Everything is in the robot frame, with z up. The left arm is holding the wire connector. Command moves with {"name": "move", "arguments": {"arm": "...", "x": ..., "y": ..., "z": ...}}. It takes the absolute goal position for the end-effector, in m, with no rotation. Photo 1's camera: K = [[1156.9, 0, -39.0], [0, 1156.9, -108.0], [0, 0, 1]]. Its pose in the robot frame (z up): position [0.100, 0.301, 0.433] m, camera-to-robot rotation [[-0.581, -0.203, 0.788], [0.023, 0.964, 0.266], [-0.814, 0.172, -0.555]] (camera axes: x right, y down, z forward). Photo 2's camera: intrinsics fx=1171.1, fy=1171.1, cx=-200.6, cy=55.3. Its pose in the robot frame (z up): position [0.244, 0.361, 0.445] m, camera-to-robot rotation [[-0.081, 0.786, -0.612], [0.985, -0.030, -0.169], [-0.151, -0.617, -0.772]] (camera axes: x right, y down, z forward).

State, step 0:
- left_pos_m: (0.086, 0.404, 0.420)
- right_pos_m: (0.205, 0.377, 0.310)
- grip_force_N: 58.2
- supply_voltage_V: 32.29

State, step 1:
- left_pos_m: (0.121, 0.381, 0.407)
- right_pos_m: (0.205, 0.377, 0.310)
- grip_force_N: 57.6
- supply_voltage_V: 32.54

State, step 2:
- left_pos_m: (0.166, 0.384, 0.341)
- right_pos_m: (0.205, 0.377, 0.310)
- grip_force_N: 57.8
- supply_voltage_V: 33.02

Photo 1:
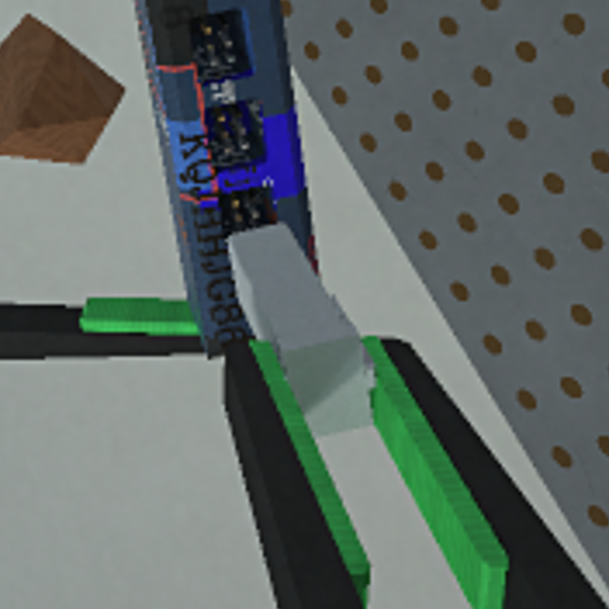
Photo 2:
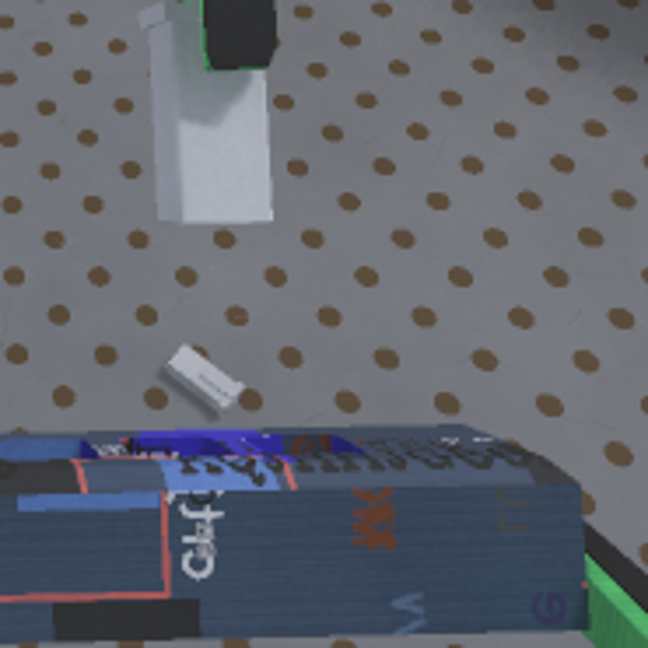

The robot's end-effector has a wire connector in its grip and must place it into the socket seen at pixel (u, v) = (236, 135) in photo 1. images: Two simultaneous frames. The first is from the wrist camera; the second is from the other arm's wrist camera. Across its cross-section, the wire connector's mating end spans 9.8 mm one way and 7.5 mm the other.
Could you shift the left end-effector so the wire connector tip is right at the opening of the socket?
{"name": "move", "arguments": {"arm": "left", "x": 0.184, "y": 0.379, "z": 0.326}}
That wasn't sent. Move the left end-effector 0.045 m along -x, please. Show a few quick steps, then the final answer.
Now at (0.166, 0.384, 0.341)
Move by (-0.045, 0.000, 0.000)
x: 0.166 - 0.045 = 0.121
y: 0.384 + 0.000 = 0.384
z: 0.341 + 0.000 = 0.341
=> {"name": "move", "arguments": {"arm": "left", "x": 0.121, "y": 0.384, "z": 0.341}}
